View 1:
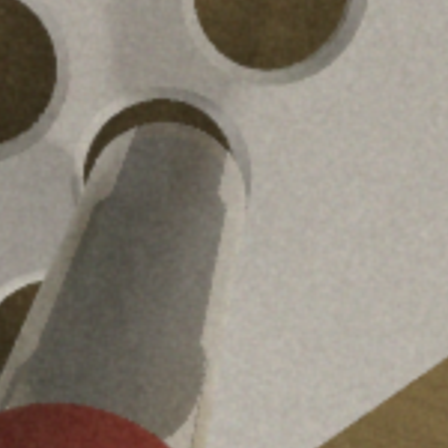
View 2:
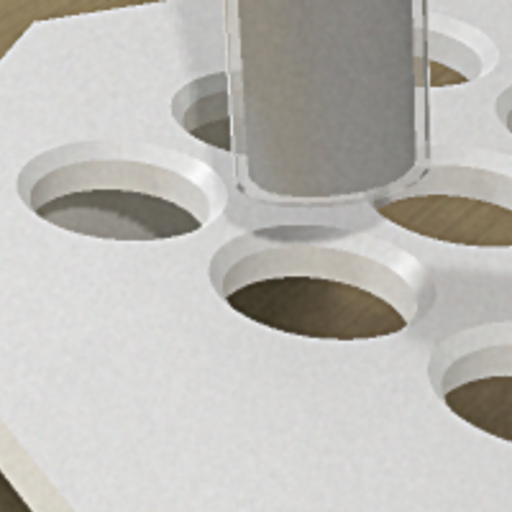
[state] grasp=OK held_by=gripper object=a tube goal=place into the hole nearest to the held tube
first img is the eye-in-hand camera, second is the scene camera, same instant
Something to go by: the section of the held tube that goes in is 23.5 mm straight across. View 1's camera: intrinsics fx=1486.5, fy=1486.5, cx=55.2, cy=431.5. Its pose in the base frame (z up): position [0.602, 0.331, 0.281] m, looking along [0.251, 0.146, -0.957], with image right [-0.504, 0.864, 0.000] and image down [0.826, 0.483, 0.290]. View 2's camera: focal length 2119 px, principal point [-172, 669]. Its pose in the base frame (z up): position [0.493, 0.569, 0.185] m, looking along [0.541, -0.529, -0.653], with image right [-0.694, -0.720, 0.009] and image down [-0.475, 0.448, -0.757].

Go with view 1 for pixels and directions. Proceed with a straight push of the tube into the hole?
Not yet. Tilt the tube's rear end 10 degrees right and 12 degrees up in the image, pivoting on its tip. Shift the tube 0.0009 m up in the image. Then guide it straight in.
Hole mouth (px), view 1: [161, 179]
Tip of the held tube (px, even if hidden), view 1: [166, 197]
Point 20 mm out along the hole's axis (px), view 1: [170, 196]
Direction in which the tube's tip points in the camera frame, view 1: [0.17, -0.48, 0.86]
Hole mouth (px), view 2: [321, 280]
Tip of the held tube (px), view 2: [331, 180]
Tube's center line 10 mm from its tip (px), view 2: [328, 99]
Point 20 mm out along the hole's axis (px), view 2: [348, 134]
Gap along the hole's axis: 0.0136 m
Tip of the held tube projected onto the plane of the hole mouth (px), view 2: [314, 278]
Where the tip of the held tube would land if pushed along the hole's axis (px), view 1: [160, 185]
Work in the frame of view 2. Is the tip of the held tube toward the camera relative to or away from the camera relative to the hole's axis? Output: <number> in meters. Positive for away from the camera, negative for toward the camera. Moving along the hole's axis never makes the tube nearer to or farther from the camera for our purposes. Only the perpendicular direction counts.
0.0001
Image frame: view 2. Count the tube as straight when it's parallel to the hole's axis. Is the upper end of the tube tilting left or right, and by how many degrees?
Left, 12 degrees
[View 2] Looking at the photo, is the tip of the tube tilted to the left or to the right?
To the right.
